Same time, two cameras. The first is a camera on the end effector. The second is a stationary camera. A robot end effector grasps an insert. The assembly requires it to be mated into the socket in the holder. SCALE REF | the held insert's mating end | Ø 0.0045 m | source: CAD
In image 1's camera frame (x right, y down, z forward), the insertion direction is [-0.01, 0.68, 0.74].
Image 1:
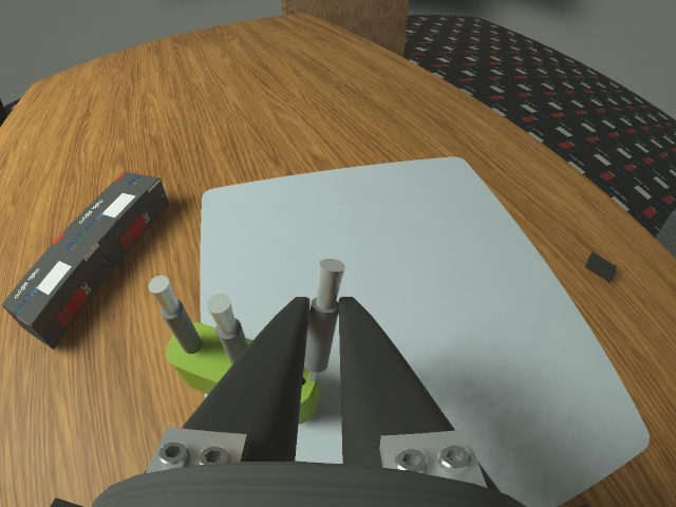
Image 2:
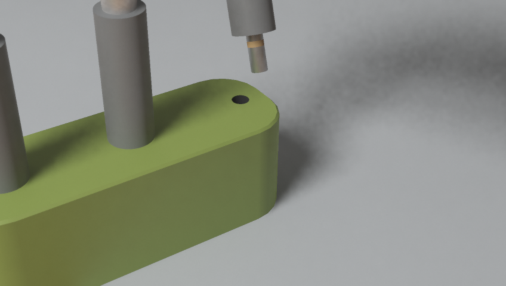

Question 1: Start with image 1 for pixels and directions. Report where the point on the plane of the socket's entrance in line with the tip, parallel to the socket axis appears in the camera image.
[313, 384]
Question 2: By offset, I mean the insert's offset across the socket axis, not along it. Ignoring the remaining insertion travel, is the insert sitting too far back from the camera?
No.
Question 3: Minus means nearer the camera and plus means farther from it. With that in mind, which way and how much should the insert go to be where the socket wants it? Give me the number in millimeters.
+3 mm
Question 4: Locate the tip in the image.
[312, 378]
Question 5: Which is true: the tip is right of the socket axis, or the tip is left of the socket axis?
right
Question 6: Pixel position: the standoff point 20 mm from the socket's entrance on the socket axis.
[297, 363]
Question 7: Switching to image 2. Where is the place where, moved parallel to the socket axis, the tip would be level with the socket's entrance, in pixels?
[259, 92]
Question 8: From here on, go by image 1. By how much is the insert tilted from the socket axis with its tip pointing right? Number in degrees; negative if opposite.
-12
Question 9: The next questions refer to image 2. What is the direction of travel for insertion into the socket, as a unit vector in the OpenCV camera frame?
[-0.01, 0.83, 0.56]
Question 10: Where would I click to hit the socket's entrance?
[240, 99]
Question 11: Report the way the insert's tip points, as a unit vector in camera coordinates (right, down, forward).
[0.15, 0.96, 0.25]
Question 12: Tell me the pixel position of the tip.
[259, 71]
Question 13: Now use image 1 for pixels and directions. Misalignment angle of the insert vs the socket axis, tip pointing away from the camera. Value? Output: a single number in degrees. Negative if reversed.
-18
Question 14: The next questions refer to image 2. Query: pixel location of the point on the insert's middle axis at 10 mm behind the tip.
[254, 34]
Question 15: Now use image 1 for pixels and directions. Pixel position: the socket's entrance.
[301, 381]
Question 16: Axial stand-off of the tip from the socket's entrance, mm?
6 mm
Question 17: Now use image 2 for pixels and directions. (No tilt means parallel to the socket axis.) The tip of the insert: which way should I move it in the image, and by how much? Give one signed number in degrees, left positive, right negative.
9°
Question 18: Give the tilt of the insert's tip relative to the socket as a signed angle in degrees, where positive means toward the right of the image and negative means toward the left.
+9°
